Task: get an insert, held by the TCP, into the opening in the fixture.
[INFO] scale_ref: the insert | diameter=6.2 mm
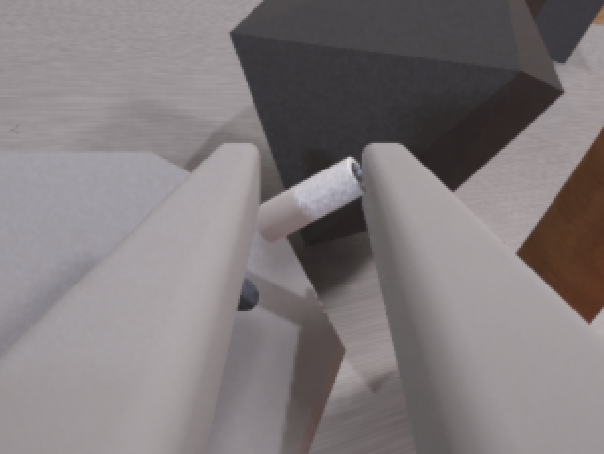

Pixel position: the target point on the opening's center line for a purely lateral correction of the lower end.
x=261, y=241
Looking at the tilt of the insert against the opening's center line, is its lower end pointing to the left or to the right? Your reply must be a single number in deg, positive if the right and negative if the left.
-32
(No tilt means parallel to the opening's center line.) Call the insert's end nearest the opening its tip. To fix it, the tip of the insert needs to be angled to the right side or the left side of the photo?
It needs to be angled to the right side.
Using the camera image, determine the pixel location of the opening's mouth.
x=237, y=292
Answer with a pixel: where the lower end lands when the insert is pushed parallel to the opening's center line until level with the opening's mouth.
x=241, y=274
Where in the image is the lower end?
x=265, y=224
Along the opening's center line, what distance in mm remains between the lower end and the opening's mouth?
12.0 mm
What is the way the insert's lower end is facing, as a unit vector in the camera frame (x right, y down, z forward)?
[-0.81, 0.49, 0.32]
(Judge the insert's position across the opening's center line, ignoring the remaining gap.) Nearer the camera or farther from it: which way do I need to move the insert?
Nearer the camera.
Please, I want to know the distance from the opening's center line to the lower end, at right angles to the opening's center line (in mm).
4.1 mm
